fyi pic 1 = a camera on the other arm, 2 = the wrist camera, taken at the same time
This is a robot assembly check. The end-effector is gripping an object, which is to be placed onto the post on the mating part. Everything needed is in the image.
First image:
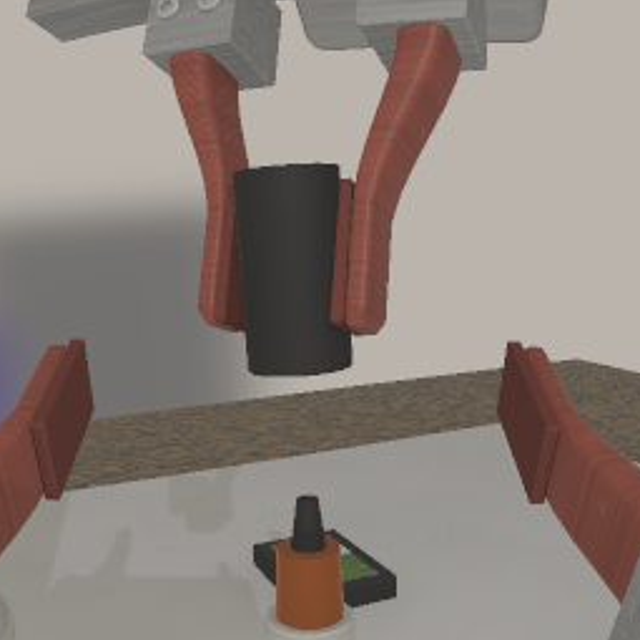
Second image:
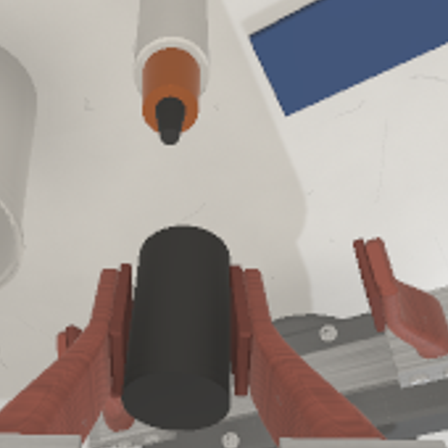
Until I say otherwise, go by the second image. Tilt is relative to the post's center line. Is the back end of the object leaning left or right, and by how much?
Left, 2°

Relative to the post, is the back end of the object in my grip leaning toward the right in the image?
No

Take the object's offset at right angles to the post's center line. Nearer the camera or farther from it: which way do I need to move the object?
Nearer the camera.

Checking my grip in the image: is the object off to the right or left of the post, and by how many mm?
Right, 3 mm

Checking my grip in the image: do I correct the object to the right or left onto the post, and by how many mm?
Left, 3 mm
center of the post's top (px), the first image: (307, 498)
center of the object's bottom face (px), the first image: (300, 368)
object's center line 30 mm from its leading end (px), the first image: (286, 173)
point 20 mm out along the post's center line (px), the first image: (304, 385)
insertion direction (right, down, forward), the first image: [0.04, 0.97, 0.24]
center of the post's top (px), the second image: (169, 137)
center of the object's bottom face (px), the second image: (184, 258)
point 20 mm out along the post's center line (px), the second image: (168, 204)
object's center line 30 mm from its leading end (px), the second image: (176, 399)
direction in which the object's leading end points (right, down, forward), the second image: [0.08, -0.78, 0.63]
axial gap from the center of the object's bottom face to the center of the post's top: 25 mm
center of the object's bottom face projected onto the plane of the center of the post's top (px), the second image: (184, 173)
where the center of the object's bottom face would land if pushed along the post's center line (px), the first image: (304, 517)

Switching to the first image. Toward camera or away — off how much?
9 mm toward the camera.

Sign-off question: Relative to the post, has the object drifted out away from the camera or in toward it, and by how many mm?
In toward the camera, 9 mm
